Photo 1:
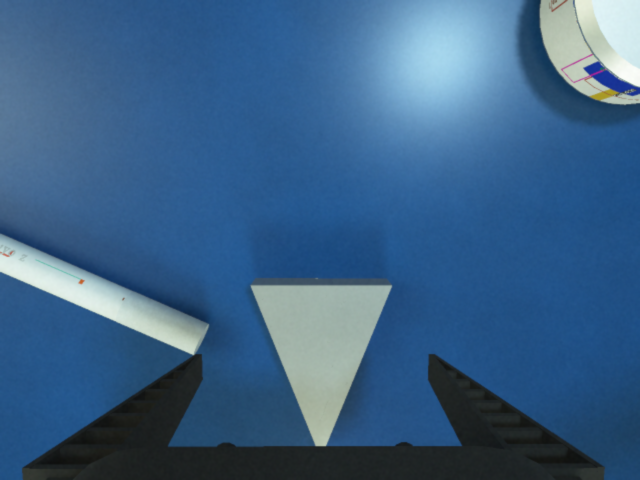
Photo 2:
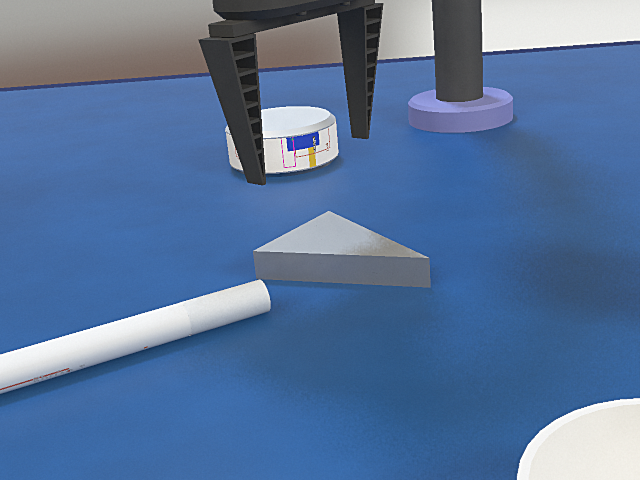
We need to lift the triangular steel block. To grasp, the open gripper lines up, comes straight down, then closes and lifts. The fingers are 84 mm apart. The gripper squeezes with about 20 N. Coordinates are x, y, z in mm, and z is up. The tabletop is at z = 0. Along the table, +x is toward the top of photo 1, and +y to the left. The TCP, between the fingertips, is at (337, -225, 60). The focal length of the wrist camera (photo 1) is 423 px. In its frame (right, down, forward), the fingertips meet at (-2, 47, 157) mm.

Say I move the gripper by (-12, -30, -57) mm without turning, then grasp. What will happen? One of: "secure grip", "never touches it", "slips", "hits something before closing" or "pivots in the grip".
hits something before closing

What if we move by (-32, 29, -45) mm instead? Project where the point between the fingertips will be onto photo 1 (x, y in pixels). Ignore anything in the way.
(255, 391)

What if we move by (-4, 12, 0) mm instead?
(283, 378)

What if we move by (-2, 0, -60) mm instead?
(315, 321)

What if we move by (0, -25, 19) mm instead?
(392, 391)
